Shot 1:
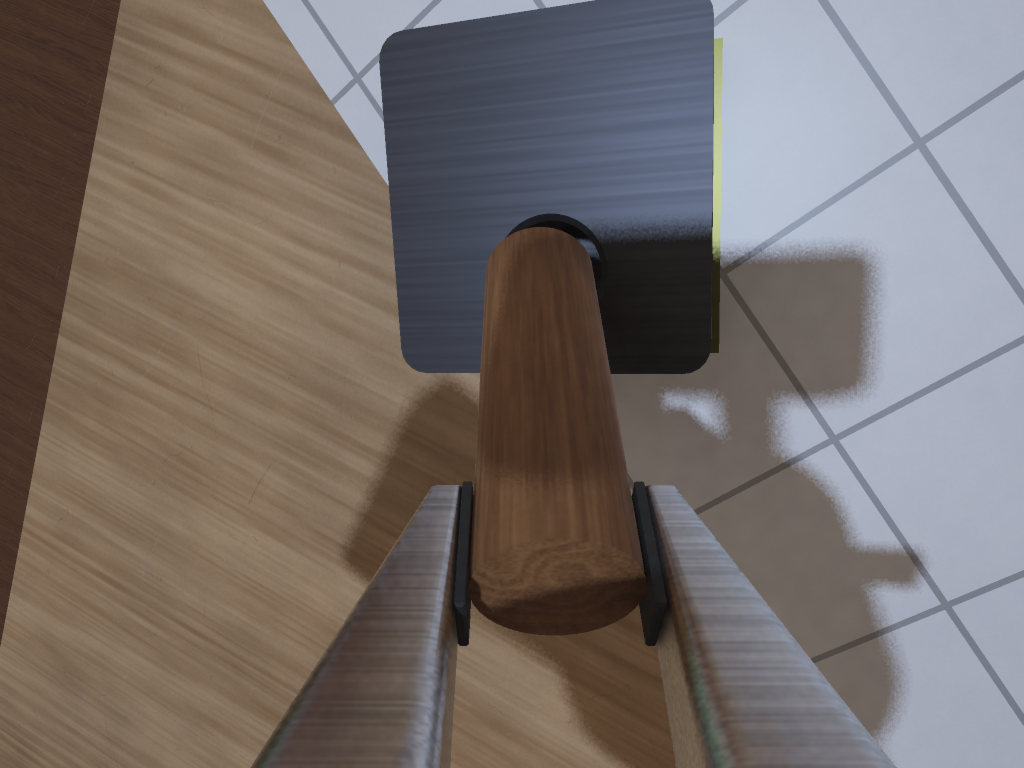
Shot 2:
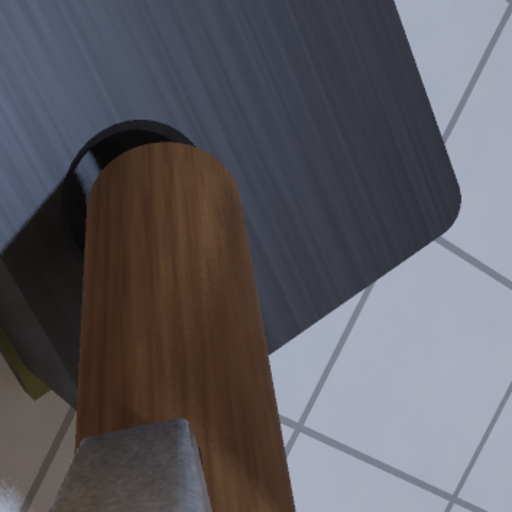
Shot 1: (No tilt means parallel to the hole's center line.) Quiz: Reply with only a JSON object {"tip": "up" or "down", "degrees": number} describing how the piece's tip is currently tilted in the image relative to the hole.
{"tip": "up", "degrees": 30}

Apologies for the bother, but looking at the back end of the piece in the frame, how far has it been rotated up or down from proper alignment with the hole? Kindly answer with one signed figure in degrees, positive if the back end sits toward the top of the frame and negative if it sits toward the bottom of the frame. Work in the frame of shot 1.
-30°

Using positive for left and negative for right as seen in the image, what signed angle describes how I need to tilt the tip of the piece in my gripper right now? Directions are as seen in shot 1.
-14°

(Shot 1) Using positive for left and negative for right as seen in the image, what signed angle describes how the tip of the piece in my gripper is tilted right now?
14°

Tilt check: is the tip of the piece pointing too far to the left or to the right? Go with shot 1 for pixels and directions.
left
